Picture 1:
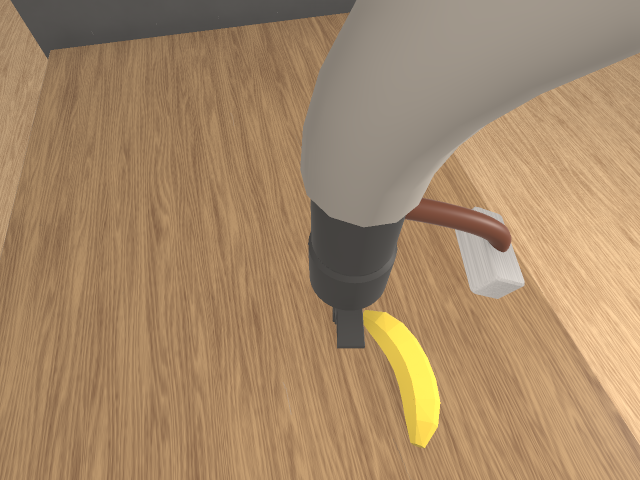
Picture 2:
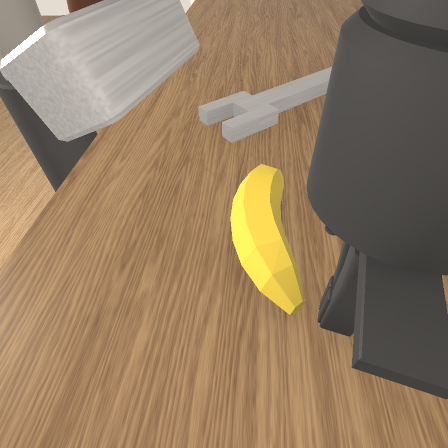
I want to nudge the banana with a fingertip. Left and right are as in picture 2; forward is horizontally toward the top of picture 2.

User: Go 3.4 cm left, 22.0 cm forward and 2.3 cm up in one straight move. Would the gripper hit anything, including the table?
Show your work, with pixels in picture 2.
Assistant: Path of the gripper's tip: (336, 316) to (248, 89)
Height above the table: 0.6 cm to 2.9 cm
After 7.0 cm, a finger hits the banana at (280, 214).
Answer: Yes.
